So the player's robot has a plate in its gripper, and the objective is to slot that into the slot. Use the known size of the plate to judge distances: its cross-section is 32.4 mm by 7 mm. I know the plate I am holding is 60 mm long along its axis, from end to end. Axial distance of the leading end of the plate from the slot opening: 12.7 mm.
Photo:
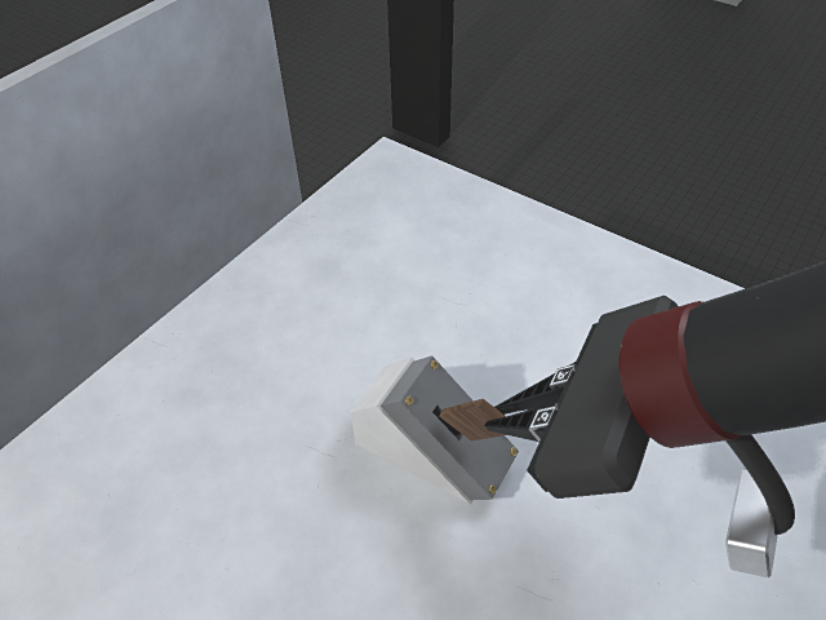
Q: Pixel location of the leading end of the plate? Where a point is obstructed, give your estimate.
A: [457, 425]
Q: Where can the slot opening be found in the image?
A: [448, 423]
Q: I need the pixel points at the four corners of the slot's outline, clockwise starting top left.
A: [437, 404], [464, 433], [459, 441], [432, 412]
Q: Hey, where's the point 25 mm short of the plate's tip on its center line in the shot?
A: [473, 421]
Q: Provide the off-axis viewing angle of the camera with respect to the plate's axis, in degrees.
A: 28.9
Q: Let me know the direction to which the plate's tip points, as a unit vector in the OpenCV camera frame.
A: [-0.42, 0.24, 0.88]
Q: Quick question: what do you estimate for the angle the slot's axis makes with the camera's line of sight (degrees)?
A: 38.3
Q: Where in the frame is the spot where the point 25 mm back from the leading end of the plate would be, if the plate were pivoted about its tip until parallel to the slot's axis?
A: [478, 421]
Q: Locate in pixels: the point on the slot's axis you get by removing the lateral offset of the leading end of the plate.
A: [458, 421]
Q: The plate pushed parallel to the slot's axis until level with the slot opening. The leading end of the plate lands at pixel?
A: [447, 426]
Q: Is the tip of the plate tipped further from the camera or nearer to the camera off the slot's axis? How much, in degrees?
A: 10.1° further
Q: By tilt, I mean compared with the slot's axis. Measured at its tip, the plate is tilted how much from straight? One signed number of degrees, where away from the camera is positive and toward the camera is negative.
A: +10.1°
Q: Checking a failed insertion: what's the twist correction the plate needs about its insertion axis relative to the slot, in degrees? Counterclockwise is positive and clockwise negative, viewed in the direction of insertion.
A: -6.6°
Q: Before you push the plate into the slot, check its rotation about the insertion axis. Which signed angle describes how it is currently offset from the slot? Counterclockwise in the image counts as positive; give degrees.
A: +6.6°
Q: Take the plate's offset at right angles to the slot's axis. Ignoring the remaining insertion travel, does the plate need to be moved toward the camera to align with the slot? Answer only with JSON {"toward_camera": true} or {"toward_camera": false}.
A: {"toward_camera": false}
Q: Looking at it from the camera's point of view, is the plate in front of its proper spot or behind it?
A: front
